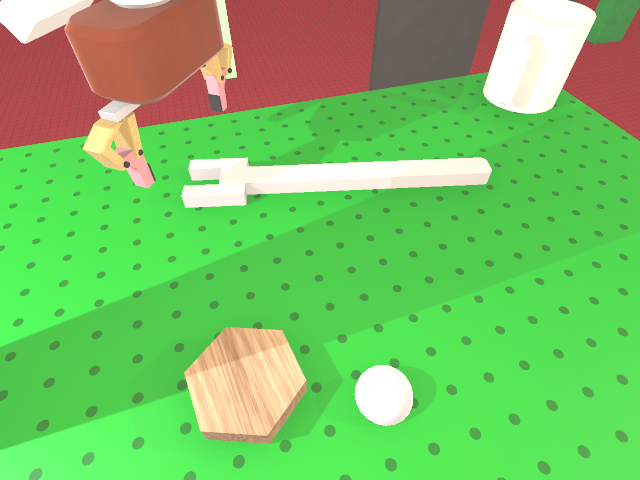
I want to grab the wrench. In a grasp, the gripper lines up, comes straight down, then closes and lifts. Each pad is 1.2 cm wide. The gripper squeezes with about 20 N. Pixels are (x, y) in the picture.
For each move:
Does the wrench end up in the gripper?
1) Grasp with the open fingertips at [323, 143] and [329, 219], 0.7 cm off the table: Yes
